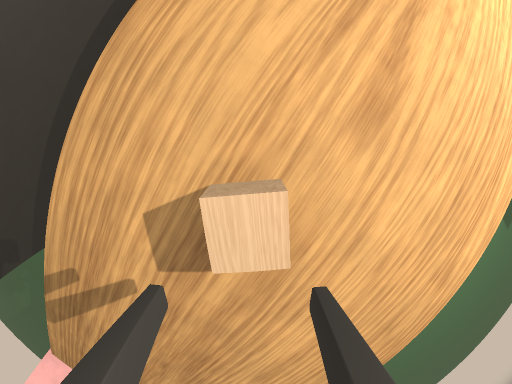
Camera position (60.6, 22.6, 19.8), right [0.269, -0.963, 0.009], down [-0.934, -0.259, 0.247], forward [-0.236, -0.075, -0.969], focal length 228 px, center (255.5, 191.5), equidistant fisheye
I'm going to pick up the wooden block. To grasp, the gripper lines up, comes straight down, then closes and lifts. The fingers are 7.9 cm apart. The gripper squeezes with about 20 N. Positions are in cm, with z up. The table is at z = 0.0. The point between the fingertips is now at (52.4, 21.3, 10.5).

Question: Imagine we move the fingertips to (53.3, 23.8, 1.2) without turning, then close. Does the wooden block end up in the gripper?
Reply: No.

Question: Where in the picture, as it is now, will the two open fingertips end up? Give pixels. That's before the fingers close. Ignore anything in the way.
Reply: (175, 213) and (263, 213)

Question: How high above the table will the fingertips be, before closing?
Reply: 1.2 cm

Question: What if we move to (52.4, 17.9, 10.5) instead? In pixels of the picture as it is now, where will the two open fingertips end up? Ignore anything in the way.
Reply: (225, 312) and (361, 303)

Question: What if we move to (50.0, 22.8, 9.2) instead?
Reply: (148, 301) and (269, 308)

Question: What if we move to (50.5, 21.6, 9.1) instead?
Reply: (165, 300) and (289, 304)

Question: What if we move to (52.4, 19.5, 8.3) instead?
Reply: (204, 282) and (329, 279)
